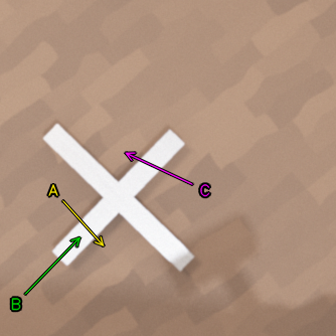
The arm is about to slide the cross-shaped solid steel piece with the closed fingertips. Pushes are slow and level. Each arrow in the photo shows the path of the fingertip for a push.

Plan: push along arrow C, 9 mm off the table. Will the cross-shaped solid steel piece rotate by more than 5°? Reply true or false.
true

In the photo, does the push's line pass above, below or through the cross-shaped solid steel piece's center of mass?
Above it

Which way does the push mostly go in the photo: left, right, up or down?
left

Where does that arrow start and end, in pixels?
From (192, 184) to (126, 153)
